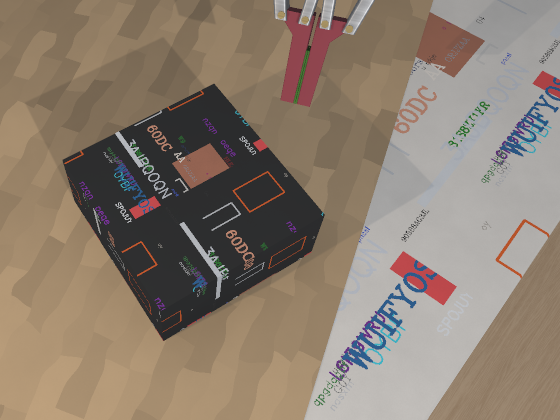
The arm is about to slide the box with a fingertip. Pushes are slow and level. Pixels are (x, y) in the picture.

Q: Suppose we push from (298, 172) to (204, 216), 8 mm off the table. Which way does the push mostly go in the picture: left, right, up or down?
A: left

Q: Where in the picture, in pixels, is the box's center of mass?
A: (189, 207)

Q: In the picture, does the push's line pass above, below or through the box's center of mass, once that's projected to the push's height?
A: Through it

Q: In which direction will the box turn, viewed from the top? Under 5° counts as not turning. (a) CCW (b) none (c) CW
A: b
